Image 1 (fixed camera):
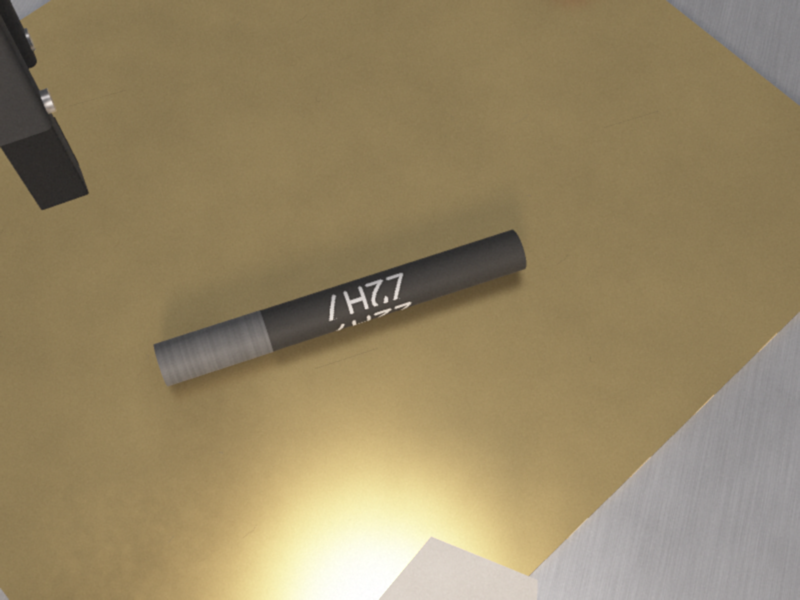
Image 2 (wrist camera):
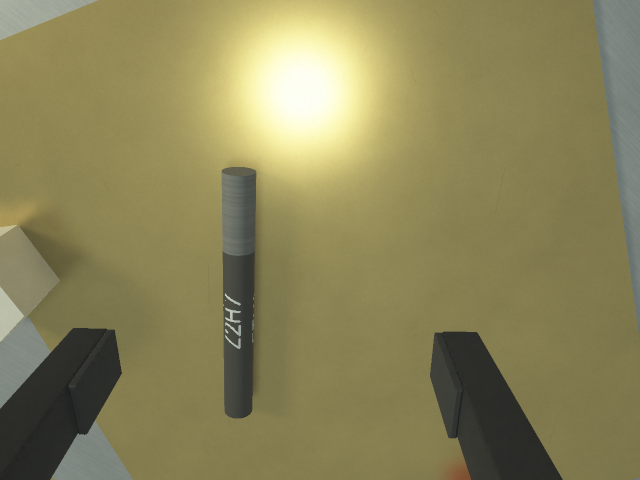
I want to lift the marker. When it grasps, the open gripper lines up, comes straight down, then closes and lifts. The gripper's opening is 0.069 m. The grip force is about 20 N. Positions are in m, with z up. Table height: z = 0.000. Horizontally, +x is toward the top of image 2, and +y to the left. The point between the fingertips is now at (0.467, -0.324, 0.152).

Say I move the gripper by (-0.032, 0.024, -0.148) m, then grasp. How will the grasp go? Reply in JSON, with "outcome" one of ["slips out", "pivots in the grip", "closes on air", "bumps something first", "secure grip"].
{"outcome": "secure grip"}

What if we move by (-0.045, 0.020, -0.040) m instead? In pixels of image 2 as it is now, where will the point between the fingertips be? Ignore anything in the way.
(227, 398)

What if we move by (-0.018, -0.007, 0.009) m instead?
(305, 445)
